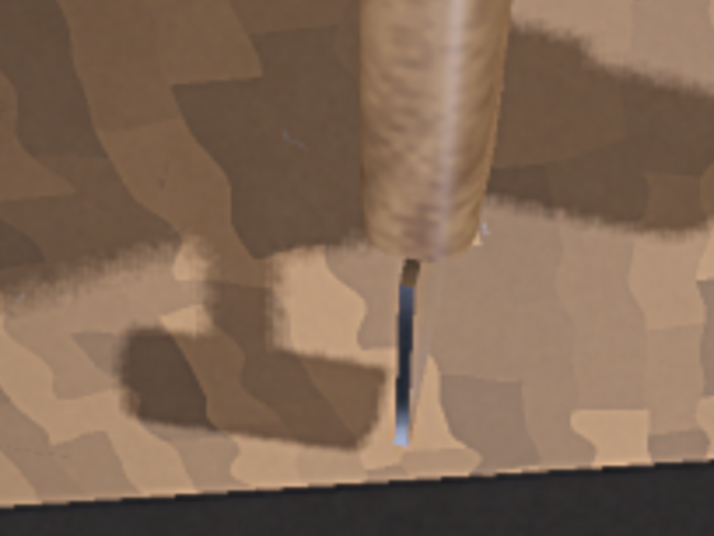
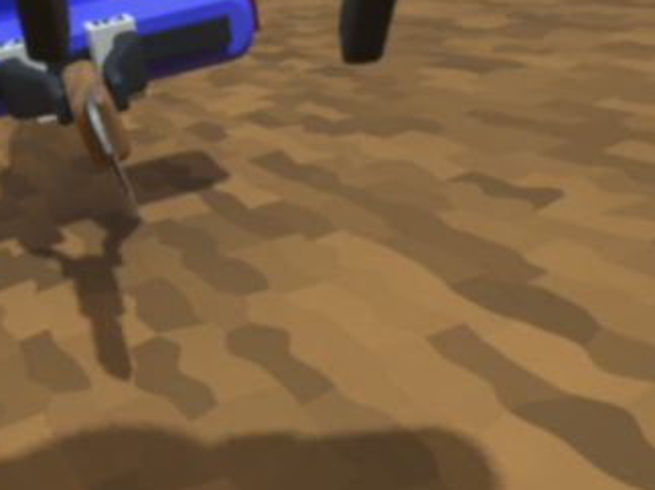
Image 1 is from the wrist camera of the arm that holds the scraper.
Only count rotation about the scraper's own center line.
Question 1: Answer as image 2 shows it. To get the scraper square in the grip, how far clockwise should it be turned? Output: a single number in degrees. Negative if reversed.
10
